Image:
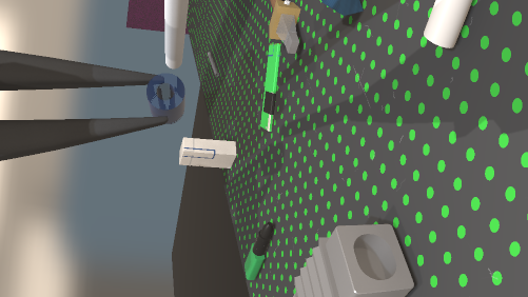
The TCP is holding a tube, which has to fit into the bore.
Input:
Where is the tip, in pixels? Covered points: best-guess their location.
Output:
[173, 60]
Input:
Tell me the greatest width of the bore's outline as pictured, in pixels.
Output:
18 px
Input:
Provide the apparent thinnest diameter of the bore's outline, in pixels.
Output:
17 px
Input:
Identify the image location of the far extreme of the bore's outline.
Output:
[165, 82]
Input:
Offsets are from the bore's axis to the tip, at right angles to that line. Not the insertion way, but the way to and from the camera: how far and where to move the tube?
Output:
14.1 mm closer to the camera
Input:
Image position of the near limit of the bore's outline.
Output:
[166, 99]
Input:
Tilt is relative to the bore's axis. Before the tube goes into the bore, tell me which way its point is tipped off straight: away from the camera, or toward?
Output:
Away
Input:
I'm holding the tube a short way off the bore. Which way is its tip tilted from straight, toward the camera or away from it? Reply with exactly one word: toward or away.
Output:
away
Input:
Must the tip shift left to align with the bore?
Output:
yes
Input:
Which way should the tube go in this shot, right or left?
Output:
It should go left.
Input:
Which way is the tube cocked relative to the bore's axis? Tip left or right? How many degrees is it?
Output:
left, 1 degree
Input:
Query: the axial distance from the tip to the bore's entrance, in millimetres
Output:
3.2 mm
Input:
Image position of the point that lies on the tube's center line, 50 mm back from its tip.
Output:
[175, 24]
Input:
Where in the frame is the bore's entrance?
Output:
[165, 91]
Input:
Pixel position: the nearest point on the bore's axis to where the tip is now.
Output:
[165, 89]
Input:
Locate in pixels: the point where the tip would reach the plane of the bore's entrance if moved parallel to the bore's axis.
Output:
[173, 63]
